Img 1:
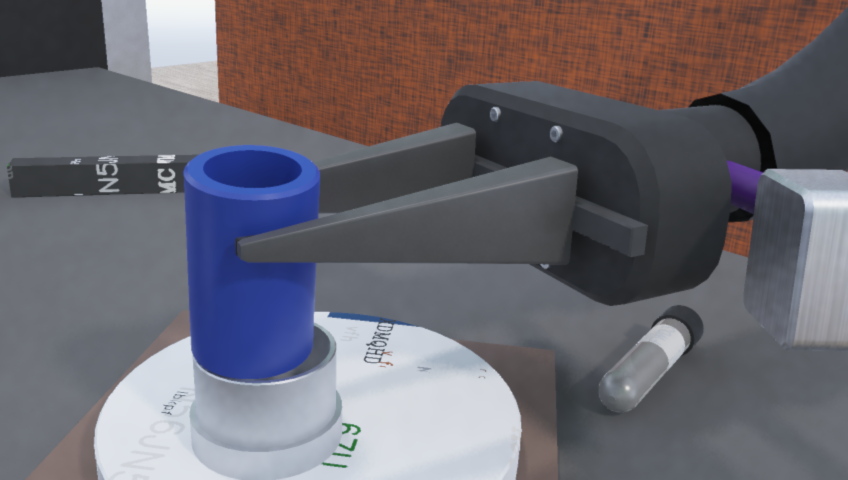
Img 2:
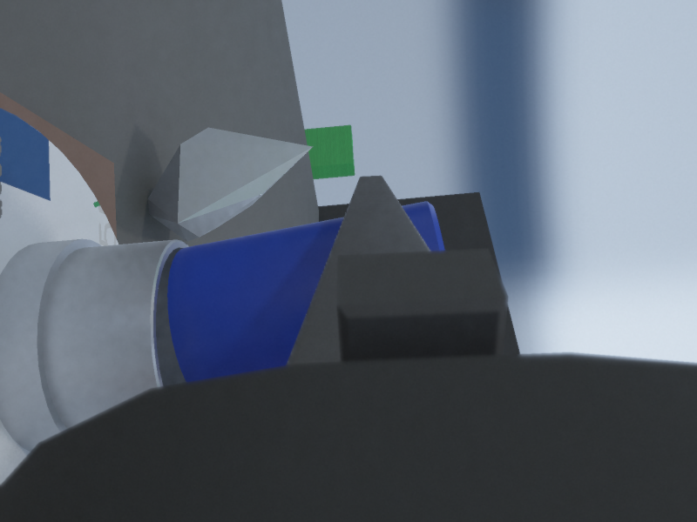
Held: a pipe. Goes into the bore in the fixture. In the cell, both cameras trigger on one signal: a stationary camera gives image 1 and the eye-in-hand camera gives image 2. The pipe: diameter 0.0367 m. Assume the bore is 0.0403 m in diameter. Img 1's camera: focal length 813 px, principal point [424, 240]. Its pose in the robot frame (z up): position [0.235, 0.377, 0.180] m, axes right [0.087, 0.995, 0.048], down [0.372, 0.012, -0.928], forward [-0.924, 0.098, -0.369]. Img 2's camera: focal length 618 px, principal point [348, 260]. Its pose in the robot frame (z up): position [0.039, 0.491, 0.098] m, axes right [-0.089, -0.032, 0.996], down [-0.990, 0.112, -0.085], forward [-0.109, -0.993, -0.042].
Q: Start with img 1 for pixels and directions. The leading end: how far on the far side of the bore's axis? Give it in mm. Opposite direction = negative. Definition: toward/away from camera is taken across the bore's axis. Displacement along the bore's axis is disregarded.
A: -1

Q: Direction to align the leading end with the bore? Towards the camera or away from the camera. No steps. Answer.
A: away

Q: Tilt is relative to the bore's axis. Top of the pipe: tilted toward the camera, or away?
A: Toward

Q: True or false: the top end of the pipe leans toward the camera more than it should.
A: True

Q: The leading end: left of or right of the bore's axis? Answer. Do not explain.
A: left
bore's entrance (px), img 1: [265, 346]
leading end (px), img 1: [252, 342]
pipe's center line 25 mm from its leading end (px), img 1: [252, 271]
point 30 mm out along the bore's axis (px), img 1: [263, 257]
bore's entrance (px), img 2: [187, 334]
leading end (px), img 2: [200, 324]
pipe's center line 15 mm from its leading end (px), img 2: [262, 313]
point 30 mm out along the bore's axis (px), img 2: [317, 324]
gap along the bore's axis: 2 mm
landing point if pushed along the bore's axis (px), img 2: [191, 325]
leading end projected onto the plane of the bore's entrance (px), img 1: [253, 348]

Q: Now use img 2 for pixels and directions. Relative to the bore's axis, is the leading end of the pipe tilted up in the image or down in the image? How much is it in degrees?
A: 5° down

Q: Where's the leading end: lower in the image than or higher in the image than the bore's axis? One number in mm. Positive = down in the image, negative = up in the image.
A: -2
